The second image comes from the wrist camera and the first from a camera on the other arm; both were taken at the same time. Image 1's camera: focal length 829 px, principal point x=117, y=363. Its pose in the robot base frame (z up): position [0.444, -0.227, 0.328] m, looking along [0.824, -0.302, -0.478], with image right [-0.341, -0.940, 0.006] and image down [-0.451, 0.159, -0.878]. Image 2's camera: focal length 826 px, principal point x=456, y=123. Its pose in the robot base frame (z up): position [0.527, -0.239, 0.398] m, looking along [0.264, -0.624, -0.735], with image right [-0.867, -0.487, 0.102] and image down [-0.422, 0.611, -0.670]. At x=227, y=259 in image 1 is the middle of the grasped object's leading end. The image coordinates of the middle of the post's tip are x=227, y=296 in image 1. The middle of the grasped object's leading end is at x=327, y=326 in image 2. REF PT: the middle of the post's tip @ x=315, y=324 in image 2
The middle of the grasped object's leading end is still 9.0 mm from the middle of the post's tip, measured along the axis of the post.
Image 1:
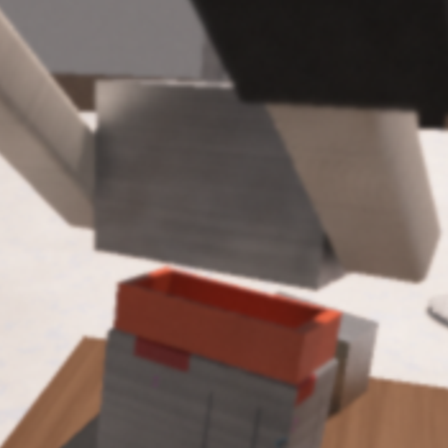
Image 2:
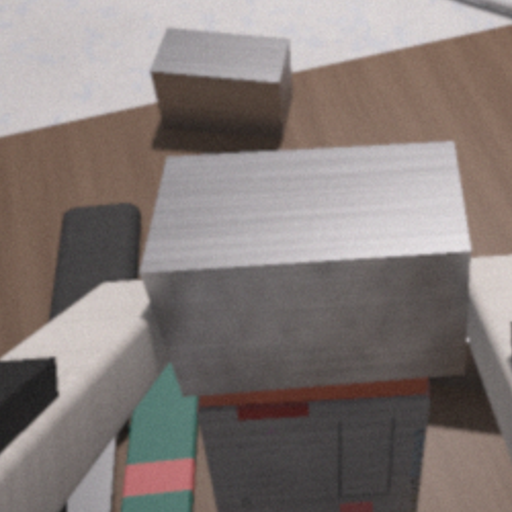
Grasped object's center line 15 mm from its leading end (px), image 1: x=233, y=172

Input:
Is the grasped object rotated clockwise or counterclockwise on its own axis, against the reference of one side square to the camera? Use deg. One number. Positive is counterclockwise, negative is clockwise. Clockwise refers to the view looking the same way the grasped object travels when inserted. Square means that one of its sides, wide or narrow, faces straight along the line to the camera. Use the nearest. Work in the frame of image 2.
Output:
-6.8

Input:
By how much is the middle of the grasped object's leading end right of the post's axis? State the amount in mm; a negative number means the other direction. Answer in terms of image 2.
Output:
1.9

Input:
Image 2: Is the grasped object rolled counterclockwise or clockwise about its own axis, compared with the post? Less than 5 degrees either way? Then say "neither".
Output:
neither
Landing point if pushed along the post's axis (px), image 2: x=327, y=359

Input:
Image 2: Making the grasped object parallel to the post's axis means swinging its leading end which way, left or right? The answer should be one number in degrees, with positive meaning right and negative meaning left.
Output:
-3.8

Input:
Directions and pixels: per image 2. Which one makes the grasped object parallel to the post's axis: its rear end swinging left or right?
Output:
Right
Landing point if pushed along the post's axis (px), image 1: x=220, y=307
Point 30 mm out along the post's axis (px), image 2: x=311, y=204

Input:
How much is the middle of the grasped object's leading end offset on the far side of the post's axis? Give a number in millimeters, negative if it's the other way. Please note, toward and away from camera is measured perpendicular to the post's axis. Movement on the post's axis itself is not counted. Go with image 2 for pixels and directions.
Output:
-7.3

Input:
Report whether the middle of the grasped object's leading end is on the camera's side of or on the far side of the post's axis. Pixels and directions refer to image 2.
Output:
Camera's side
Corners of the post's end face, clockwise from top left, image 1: x=116, y=282, x=165, y=266, x=342, y=311, x=305, y=334
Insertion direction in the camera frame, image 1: [-0.09, 0.93, 0.37]
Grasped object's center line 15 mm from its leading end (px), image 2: x=319, y=266
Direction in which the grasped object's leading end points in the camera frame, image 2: [-0.02, 0.76, 0.64]
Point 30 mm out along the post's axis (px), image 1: x=251, y=133

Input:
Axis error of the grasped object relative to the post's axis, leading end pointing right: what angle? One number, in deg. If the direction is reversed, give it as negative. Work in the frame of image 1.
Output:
3.5

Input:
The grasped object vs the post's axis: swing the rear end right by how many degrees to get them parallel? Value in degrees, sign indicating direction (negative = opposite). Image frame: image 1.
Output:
3.5
